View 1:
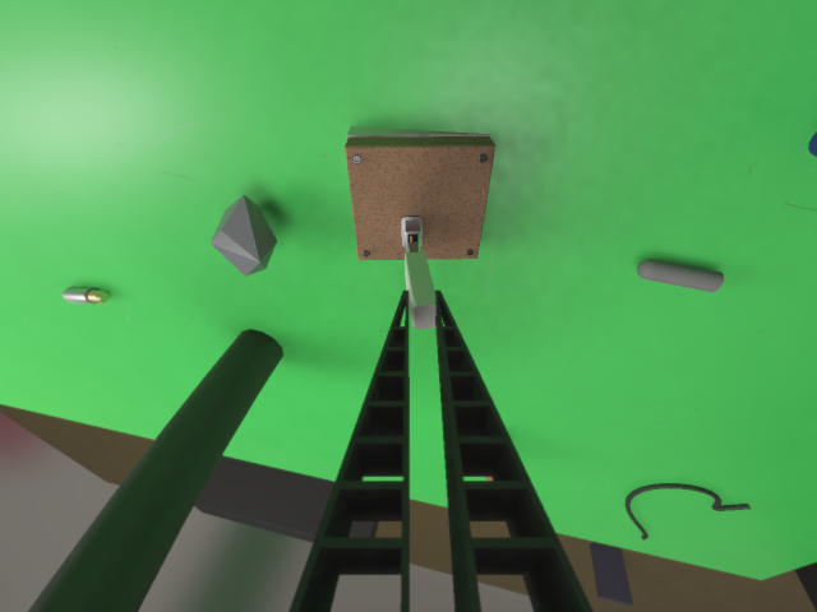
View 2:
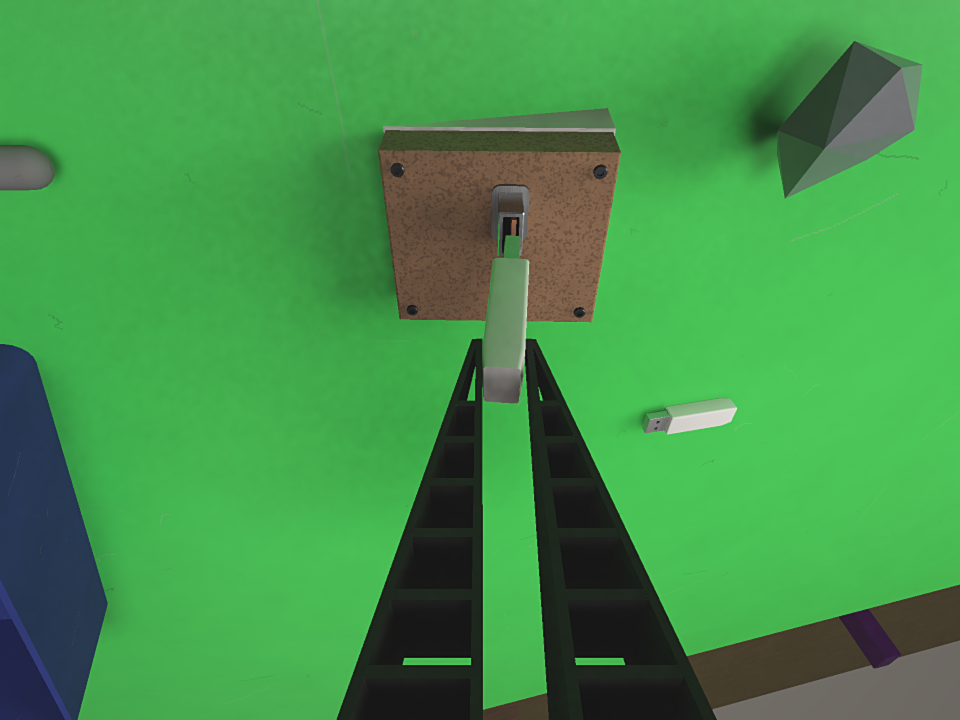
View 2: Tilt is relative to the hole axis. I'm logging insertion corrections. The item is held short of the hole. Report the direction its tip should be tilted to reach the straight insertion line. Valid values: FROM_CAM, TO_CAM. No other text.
FROM_CAM

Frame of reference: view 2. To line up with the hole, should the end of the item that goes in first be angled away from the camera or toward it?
away

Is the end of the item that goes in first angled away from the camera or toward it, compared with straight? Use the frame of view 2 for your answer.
toward

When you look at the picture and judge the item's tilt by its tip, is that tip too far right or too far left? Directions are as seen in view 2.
The tip is too far right.
